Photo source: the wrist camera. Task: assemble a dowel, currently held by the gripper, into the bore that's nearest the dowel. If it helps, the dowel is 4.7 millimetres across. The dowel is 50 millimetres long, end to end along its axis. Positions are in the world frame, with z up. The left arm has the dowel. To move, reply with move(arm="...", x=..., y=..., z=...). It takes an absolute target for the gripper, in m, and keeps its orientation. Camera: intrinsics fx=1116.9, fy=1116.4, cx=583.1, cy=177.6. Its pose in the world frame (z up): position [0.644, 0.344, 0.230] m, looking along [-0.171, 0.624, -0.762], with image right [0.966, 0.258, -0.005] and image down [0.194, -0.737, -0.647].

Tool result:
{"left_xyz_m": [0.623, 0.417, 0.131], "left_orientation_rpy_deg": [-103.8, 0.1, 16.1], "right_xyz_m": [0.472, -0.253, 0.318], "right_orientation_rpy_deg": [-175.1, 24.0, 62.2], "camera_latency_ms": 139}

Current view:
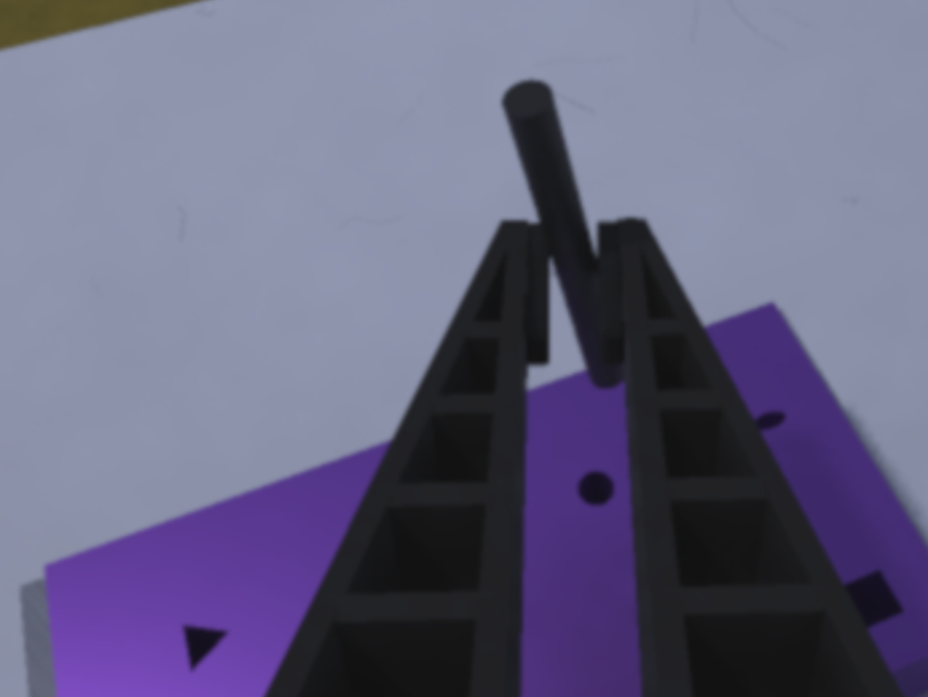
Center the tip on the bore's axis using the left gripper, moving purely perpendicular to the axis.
move(arm="left", x=0.622, y=0.417, z=0.131)
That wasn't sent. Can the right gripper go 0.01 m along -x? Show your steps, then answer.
Now at [0.472, -0.253, 0.318]
Move by [-0.010, 0.000, 0.000]
x: 0.472 - 0.010 = 0.462
y: -0.253 + 0.000 = -0.253
z: 0.318 + 0.000 = 0.318
So: move(arm="right", x=0.462, y=-0.253, z=0.318)
